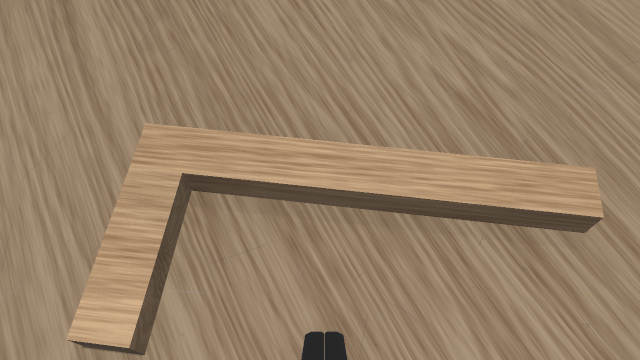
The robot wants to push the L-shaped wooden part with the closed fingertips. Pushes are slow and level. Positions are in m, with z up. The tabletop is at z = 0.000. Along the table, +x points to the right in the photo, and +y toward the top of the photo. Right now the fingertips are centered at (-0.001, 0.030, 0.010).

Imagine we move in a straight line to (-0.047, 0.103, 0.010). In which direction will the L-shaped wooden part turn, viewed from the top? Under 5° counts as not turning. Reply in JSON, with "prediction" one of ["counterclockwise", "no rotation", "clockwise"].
{"prediction": "clockwise"}

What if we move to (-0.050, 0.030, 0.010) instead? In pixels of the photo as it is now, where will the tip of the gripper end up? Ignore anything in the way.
(166, 339)
